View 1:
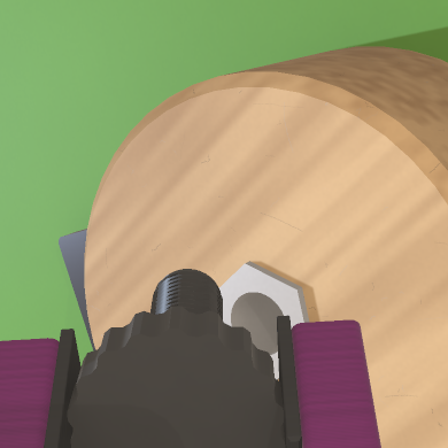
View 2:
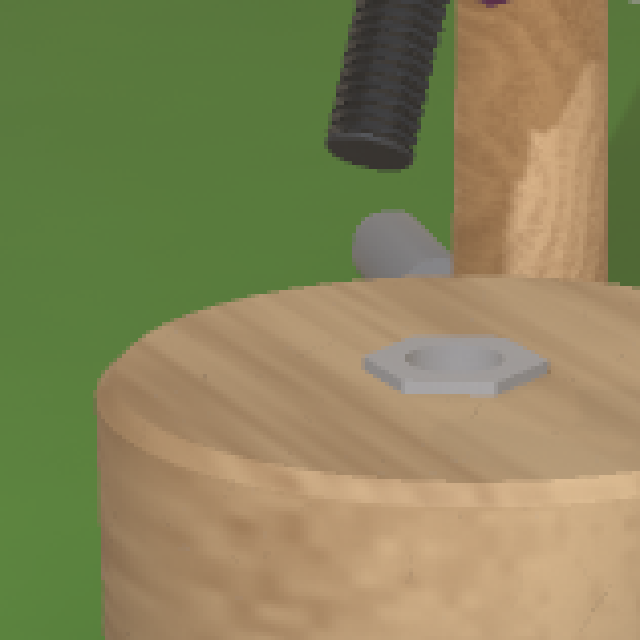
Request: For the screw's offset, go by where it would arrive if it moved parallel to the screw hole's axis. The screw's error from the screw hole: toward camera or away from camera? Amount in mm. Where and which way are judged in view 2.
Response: Away from camera, 5.2 mm.
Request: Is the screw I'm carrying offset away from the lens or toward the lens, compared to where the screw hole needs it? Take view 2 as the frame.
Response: It's offset away from the lens.
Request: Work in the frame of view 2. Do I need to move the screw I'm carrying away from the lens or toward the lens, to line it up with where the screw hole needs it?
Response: I need to move it toward the lens.
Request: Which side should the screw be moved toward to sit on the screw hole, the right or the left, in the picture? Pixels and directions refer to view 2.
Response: right
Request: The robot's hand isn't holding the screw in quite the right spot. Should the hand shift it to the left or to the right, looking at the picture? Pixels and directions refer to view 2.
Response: It should shift it to the right.
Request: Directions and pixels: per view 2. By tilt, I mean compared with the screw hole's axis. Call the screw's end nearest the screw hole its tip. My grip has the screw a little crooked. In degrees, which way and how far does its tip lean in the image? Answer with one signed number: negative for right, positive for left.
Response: 12°
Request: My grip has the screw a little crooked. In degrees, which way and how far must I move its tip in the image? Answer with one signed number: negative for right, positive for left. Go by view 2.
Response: -12°
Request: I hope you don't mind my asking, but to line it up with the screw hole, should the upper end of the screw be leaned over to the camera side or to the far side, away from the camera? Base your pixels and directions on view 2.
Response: Camera side
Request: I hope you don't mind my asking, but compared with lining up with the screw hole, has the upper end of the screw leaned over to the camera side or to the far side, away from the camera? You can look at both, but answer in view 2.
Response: Far side
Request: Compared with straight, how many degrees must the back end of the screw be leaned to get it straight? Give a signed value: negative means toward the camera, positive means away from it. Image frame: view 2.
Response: -33°
